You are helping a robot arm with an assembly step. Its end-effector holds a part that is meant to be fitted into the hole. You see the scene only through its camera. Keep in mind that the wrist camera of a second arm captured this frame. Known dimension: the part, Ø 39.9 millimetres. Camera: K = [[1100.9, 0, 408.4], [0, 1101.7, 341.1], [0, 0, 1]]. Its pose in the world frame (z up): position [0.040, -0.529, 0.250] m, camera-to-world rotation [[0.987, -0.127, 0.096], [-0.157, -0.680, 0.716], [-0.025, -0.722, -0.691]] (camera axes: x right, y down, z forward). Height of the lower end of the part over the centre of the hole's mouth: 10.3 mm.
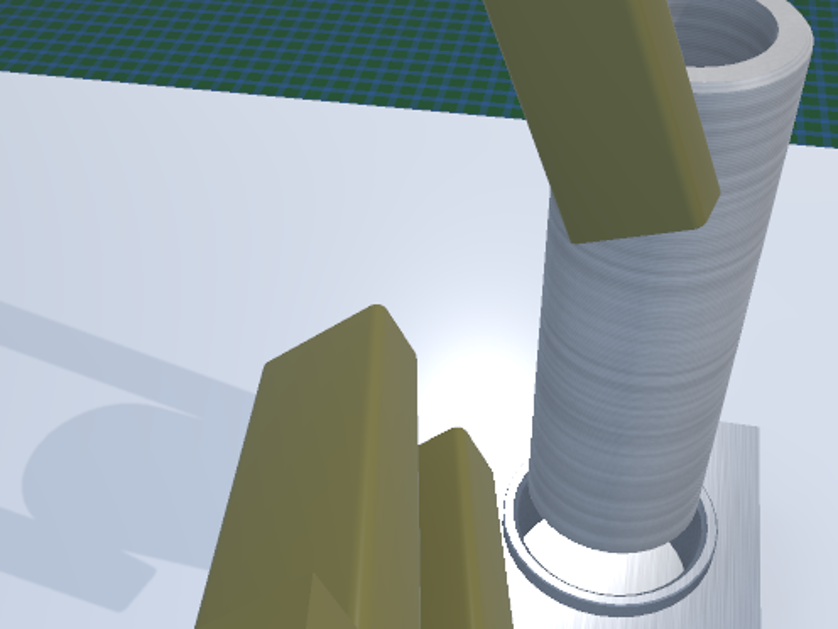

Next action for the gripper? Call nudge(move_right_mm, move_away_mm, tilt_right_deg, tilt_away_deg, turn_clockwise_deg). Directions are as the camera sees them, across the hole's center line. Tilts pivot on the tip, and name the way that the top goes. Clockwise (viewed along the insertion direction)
nudge(0.4, -1.0, 0, 0, 0)
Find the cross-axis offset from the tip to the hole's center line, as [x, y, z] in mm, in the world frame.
[0.0, -1.1, 0.0]
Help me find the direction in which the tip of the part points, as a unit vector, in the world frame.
[0.00, 0.00, -1.00]
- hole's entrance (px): (609, 514)
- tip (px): (612, 483)
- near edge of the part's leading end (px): (601, 551)
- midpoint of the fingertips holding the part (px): (688, 141)
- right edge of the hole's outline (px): (702, 531)
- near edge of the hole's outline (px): (597, 589)
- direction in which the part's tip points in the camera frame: [0.03, 0.72, 0.69]
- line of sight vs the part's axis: 40°
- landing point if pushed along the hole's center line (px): (608, 510)
